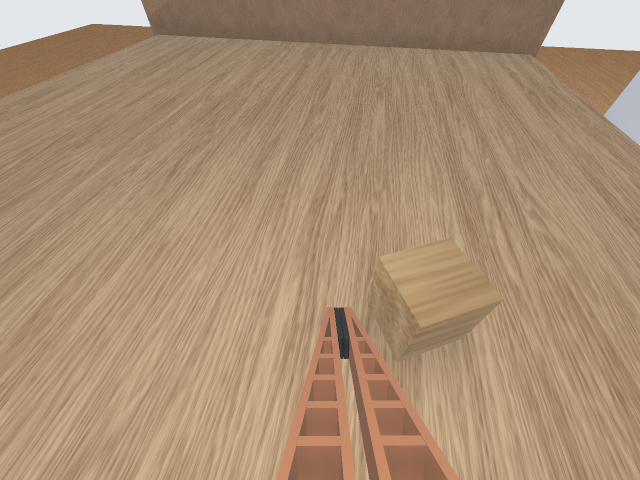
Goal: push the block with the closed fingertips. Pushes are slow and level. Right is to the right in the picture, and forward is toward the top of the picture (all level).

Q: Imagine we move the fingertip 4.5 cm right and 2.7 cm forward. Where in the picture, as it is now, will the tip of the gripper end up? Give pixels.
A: (416, 271)

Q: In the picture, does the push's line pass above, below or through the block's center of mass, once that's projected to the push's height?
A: Above it

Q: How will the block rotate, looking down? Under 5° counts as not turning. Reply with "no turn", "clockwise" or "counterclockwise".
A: clockwise
